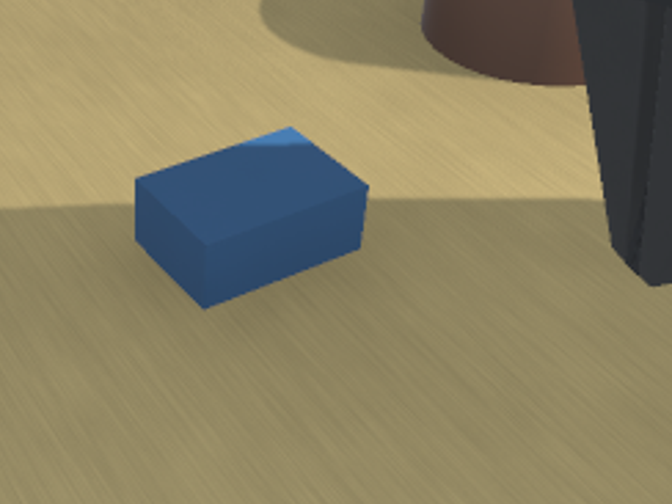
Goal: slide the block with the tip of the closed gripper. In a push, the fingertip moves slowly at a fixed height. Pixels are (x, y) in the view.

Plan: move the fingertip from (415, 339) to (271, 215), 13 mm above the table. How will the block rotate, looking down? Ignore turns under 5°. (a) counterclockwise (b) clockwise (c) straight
c
